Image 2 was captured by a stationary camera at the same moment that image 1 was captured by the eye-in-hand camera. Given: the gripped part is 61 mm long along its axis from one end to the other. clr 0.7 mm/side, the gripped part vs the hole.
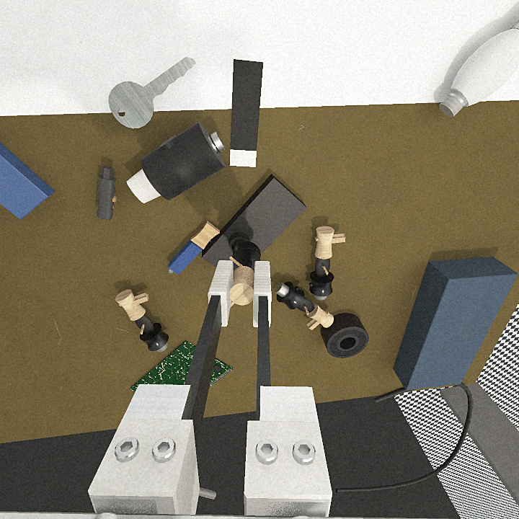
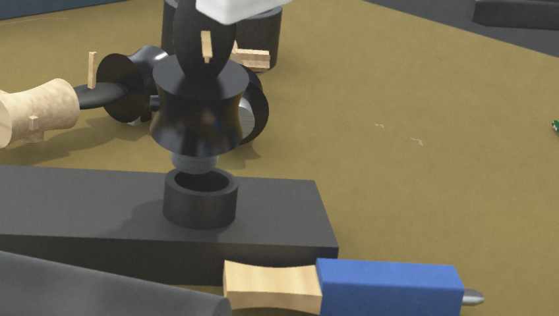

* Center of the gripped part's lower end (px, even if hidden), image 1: [247, 250]
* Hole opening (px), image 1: [239, 246]
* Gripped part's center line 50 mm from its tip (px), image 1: [243, 284]
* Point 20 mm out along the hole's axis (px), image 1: [242, 261]
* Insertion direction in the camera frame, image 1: [-0.12, -0.52, 0.85]
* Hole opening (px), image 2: [201, 180]
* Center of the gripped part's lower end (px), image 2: [194, 161]
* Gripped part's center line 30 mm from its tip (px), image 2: [204, 31]
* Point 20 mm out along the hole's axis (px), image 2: [210, 86]
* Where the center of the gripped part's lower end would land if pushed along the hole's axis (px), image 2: [193, 169]
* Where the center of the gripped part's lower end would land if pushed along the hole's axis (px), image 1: [247, 249]
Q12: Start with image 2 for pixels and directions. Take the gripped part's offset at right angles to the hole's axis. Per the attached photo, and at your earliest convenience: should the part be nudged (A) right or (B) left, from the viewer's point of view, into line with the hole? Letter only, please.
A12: A
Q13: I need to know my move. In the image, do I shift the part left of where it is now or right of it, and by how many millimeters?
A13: Right of it, 2 mm
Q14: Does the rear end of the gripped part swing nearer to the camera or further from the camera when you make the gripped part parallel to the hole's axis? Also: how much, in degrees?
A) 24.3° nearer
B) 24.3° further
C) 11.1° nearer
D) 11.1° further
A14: D
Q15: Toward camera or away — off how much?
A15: 5 mm away from the camera.
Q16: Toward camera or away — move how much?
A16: 5 mm toward the camera.
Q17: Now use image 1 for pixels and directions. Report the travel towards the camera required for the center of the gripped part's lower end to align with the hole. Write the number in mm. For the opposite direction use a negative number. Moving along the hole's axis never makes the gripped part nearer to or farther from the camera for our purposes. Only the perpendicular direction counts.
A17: 3
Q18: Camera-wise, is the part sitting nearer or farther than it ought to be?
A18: farther
